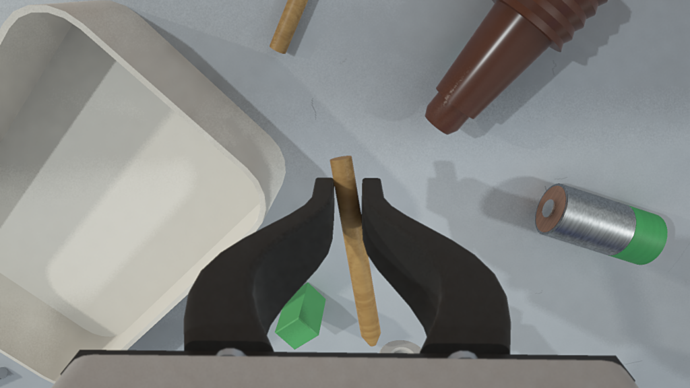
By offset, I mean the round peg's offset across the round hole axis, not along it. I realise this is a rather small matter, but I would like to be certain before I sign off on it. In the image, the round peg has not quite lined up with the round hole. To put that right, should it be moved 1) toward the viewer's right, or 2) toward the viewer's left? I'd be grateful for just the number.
1

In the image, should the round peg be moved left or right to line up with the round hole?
Right

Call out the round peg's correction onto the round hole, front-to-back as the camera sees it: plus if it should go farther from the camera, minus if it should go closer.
-2 mm

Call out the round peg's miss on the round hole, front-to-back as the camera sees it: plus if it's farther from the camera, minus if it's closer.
+2 mm

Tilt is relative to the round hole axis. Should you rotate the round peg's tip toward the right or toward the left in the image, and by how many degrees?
Toward the left, 11.0°

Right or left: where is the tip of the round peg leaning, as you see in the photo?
right

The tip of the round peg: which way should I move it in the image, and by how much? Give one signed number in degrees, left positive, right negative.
11.0°

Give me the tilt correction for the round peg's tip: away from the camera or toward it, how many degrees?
Away from the camera, 8.0°

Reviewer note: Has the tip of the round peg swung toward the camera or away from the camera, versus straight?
The tip has swung 8.0° toward the camera.

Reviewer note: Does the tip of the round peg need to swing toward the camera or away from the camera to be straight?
The tip needs to swing 8.0° away from the camera.
